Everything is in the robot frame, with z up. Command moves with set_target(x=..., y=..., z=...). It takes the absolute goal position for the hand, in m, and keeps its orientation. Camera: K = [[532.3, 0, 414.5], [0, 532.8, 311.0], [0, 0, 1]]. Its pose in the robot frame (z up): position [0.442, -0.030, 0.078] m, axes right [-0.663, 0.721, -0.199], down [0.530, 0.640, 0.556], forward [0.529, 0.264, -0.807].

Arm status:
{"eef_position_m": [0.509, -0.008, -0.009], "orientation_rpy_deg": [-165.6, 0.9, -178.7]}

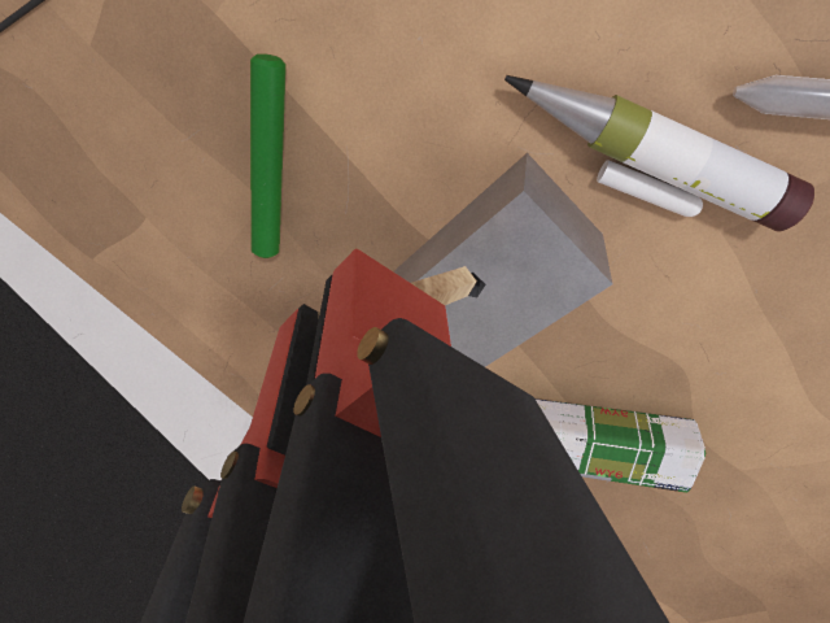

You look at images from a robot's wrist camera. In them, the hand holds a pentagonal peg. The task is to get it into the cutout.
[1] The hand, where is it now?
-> [0.509, -0.008, -0.009]

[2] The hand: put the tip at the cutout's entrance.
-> set_target(x=0.514, y=-0.001, z=-0.020)
